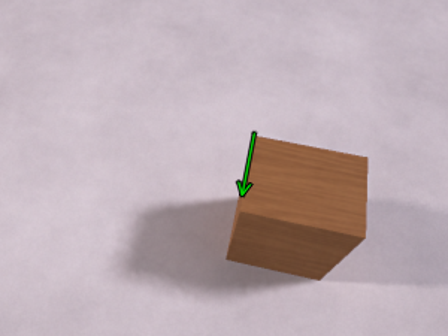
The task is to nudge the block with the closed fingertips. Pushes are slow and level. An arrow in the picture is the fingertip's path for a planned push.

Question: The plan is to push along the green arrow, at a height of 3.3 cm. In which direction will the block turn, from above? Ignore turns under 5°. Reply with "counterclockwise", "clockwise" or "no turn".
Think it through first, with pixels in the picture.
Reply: The push goes from [254, 133] to [242, 194].
In the picture, it goes mostly down.
The center of mass is at [289, 213]. Projected to the push's height, it's at [292, 208].
The push's line passes left of the center of mass.
Pushing down, left of the center of mass, turns it counterclockwise.
Answer: counterclockwise
